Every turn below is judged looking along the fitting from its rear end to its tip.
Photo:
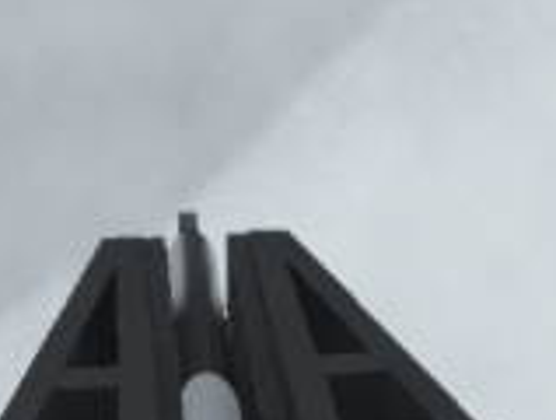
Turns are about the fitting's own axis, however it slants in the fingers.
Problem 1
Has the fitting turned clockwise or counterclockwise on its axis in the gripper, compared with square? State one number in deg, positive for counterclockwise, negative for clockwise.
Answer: 3
